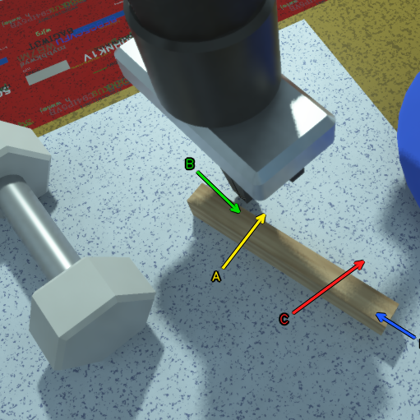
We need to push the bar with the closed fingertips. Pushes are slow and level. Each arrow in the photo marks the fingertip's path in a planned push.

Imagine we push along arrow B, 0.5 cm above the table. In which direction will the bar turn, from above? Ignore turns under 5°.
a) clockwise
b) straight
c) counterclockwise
b
